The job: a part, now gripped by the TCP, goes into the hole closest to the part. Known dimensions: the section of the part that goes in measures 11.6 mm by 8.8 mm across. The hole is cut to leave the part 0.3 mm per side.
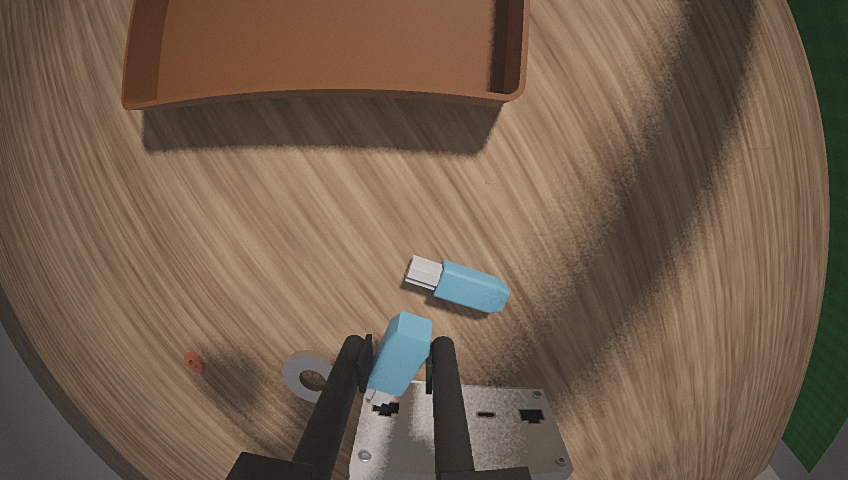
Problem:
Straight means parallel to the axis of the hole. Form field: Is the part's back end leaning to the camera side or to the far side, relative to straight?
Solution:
The back end leans 14° to the camera side.
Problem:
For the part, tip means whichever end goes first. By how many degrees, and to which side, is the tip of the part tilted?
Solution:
13° to the left
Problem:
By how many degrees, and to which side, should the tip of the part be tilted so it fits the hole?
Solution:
13° to the right
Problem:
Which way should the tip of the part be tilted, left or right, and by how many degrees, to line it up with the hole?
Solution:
Right, 13 degrees
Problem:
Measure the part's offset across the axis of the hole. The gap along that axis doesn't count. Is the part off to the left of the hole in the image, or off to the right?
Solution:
It's off to the left.
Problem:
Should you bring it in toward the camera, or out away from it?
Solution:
Out away from it
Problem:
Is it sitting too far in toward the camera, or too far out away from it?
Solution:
Too far in toward the camera
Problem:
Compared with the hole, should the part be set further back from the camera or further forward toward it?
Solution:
Further back
